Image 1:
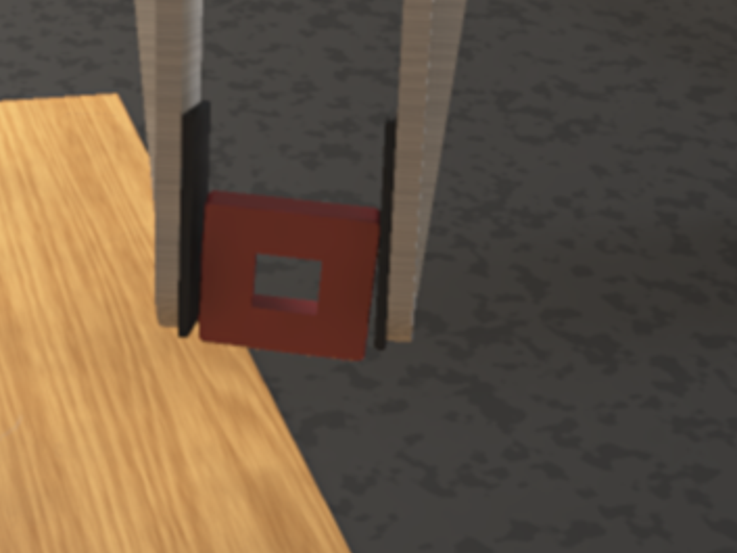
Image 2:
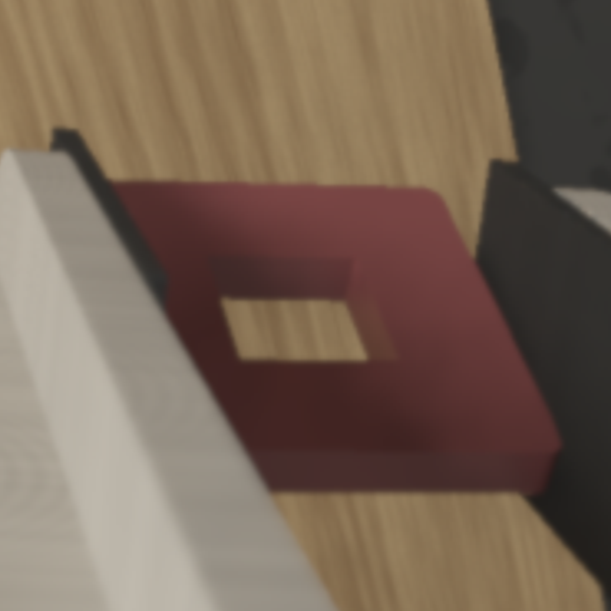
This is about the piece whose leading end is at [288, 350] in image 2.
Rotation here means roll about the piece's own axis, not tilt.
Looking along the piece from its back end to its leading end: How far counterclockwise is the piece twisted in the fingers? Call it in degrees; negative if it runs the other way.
4
